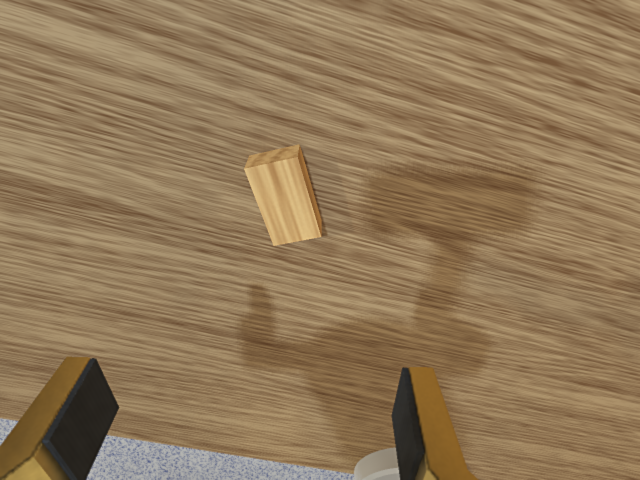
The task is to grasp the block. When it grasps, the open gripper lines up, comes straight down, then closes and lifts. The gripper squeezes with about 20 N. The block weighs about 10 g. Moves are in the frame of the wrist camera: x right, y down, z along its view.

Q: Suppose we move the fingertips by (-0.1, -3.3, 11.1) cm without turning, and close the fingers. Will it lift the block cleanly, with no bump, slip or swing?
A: No
